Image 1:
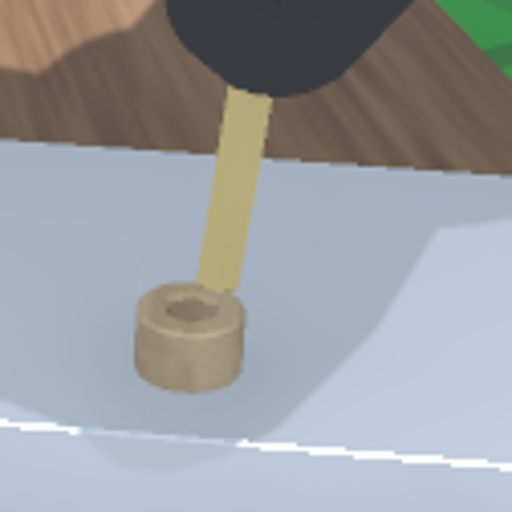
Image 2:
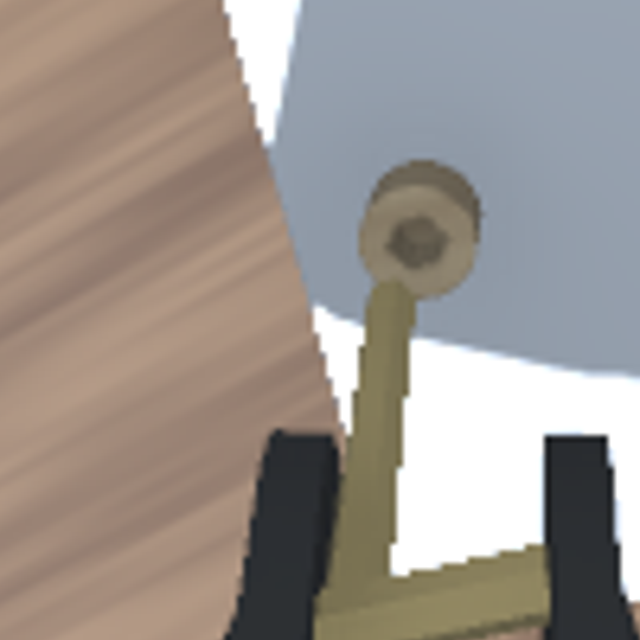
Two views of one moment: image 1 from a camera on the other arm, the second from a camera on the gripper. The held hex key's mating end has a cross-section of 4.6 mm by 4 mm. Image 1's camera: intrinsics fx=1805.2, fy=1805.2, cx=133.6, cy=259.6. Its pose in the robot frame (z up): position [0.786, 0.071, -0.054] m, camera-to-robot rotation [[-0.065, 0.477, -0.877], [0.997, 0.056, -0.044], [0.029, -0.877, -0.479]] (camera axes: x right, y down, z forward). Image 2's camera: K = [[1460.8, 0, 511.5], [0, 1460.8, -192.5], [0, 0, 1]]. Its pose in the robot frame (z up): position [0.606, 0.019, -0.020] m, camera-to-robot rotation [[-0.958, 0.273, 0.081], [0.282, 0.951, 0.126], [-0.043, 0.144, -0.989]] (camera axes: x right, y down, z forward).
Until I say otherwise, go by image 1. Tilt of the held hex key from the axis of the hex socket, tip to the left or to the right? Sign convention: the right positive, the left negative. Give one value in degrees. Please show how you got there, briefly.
Tip at [217, 283]
10 mm back along its center line: [233, 187]
If it were straight, that would be at [222, 188]
The difference has a component of 10.9 px to the right
At about 10.96 px/mm, that's 10.9 / 10.96 = 1.0 mm
Its back end leans asin(1.0 / 10) = 6° that way, so its tip points to the left
=> -6
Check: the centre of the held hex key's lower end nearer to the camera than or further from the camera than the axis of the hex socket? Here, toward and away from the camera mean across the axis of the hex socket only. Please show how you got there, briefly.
Image 1: tip at [217, 283], hex socket at [190, 306]
Image 2: tip at [391, 299], hex socket at [417, 245]
Let g be the gap along the axis, d the offset away from image 1's camera, and s the offset to the right in image 1
s ≈ 2.4 mm
In image 1 it looks 2.3 mm out along the axis: 0.87 g + 0.5 d = 2.3
In image 2 it looks -1.0 mm across the axis (right is positive): 0.87 d + 0.5 s = -1.0
Solving: g = 4.1 mm, d = -2.5 mm
=> nearer
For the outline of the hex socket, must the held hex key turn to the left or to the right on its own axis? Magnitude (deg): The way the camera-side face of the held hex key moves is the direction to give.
Hard to tell from this view: somewhere between 22° left and 8° right. I'd look again from closer, or from another side.
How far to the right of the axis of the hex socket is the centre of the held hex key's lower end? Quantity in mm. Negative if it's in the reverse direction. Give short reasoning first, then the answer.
Tip at [217, 283], hex socket at [190, 306]
Gap along the axis ≈ 4.2 mm
Pushed straight in, it lands at [215, 321]
Its miss has a component of 25.0 px to the right
Scale that way ≈ 10.46 px/mm
Offset = 25.0 / 10.46 = 2.4 mm
=> 2.4
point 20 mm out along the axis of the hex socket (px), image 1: [200, 116]
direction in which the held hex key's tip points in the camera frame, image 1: [-0.13, 0.88, 0.45]
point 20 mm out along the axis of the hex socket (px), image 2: [388, 362]
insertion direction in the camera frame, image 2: [0.04, -0.14, 0.99]
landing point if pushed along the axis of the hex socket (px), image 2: [397, 277]
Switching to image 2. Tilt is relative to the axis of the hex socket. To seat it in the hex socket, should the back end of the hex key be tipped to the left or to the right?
left
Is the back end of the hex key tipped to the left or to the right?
right
